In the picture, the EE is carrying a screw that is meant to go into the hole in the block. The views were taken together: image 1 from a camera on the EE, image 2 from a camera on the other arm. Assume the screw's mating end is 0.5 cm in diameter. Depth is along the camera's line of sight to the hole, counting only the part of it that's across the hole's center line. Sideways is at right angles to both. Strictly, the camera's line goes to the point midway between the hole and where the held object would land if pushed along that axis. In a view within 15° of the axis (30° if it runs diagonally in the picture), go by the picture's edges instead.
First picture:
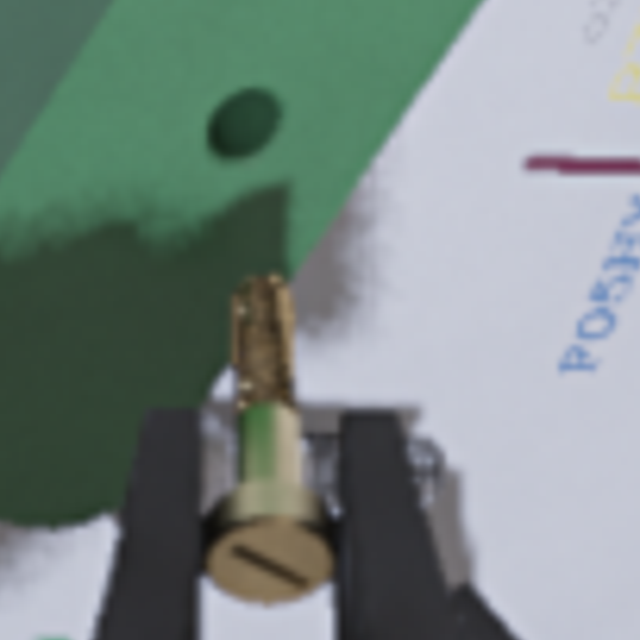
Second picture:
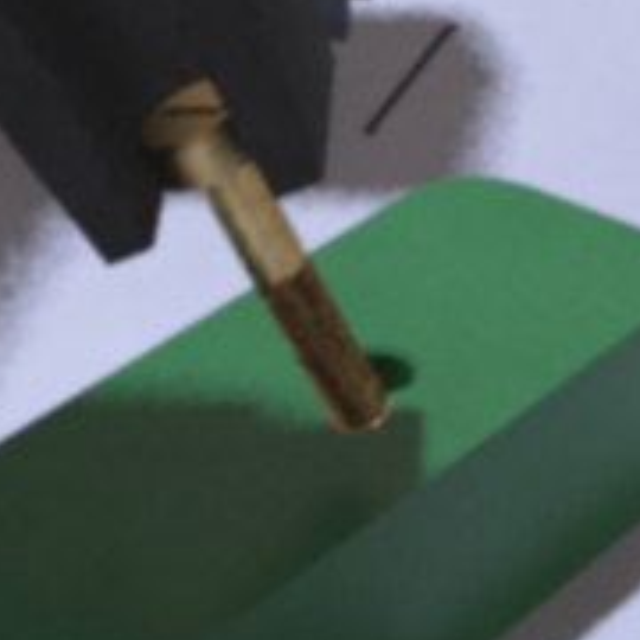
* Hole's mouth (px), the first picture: (246, 128)
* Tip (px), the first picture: (263, 298)
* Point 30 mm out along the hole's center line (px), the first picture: (438, 347)
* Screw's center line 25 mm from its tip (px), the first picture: (269, 520)
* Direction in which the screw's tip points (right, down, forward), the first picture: [0.00, -0.58, 0.82]
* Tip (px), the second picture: (363, 415)
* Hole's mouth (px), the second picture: (376, 368)
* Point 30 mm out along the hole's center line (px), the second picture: (379, 42)
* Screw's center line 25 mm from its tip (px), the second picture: (220, 161)
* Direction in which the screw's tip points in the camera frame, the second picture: [0.44, 0.73, 0.52]
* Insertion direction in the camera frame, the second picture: [0.02, 0.80, 0.59]
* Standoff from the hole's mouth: 4.5 mm
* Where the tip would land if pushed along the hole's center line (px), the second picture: (362, 461)
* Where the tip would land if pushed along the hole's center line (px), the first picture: (239, 268)

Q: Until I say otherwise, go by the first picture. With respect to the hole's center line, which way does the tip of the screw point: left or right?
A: Right

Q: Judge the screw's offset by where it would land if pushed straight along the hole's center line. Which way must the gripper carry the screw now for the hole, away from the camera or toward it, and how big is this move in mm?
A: Toward the camera, 11.3 mm.

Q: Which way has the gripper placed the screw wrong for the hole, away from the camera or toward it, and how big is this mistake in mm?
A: Away from the camera, 11.3 mm.

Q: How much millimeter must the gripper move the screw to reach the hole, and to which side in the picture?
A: 7.7 mm to the right
